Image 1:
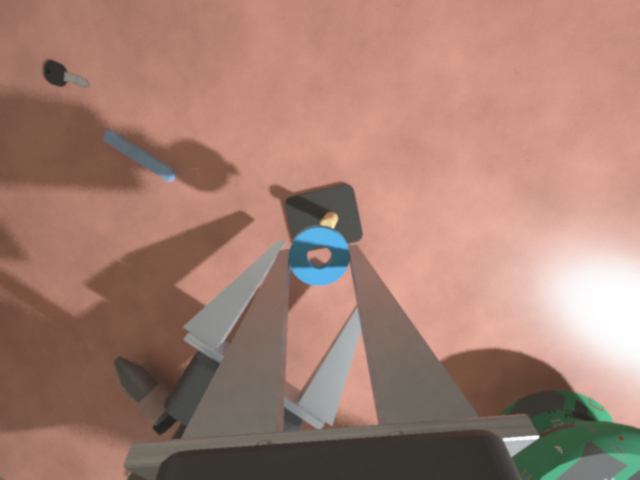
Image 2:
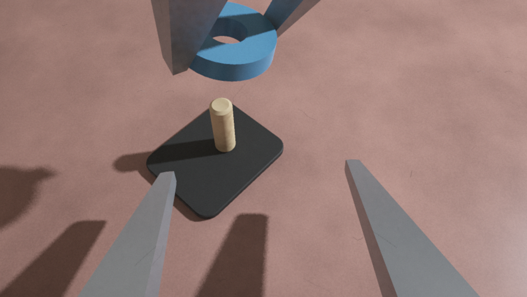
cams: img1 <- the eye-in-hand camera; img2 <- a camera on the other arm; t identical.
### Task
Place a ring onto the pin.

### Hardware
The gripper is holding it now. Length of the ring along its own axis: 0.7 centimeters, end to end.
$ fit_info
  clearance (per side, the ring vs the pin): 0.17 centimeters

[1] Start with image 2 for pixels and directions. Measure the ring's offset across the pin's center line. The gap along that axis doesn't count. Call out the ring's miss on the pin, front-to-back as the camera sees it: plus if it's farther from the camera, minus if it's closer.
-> -8.3 mm

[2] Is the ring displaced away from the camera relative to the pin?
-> No

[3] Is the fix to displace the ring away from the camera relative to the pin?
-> Yes

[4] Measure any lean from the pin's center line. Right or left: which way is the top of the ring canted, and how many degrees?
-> Right, 10 degrees

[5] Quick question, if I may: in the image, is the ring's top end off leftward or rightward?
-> It is off 10° rightward.

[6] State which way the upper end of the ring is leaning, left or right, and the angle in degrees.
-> Right, 10 degrees

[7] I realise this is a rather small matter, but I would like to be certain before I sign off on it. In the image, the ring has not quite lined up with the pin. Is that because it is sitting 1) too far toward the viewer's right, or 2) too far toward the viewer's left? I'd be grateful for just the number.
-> 1

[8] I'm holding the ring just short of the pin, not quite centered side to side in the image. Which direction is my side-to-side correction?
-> Leftward.

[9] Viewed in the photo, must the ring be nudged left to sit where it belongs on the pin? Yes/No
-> Yes

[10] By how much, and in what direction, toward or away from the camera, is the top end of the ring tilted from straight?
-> 2° away from the camera
